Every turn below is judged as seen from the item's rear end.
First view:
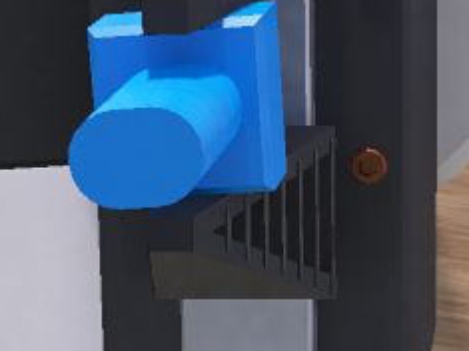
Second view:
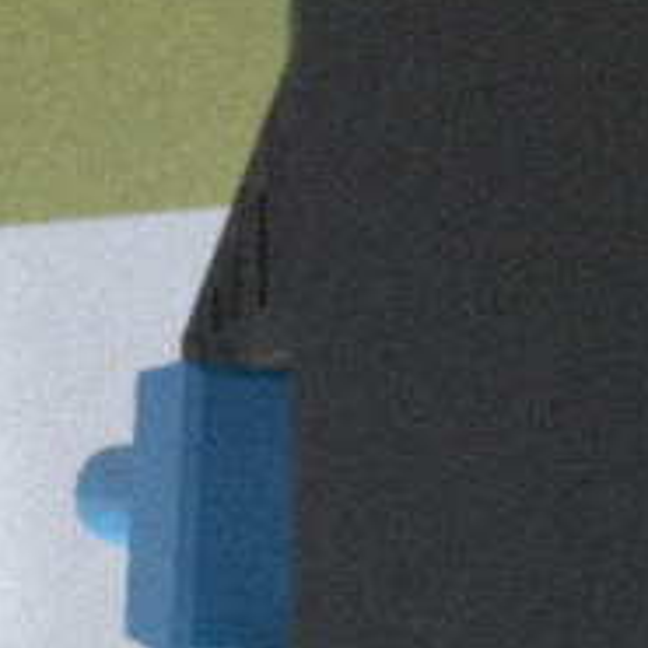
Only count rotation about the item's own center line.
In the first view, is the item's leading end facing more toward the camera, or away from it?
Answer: toward

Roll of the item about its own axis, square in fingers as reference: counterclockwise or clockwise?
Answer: clockwise
